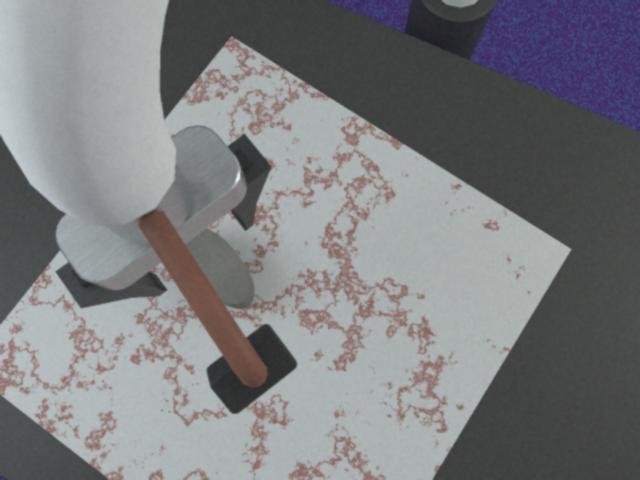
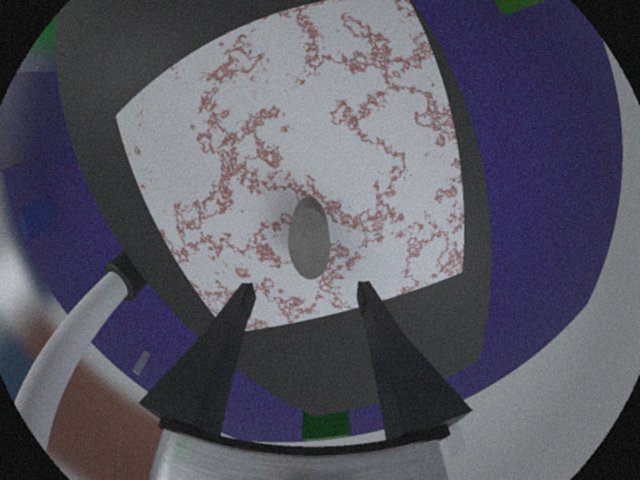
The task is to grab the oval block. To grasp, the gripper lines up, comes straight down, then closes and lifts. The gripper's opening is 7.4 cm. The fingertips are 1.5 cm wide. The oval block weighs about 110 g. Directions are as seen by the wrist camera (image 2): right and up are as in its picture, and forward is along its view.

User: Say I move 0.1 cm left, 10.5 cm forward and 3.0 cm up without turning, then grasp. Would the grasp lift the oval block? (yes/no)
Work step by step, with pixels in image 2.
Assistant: Open fingertips: (279, 245) and (341, 244)
Their height above the table: 1.6 cm
Way in: clear.
The fingers overlap it by 2.5 cm from their tips.
Width at the pads: 4.4 cm
Once gripped, the pads press on it head-on.
Weight: about 110 g
Center of mass: (309, 238), 1.1 cm horizontally from the middle of where it's gripped
The pads can hold that.
Answer: yes
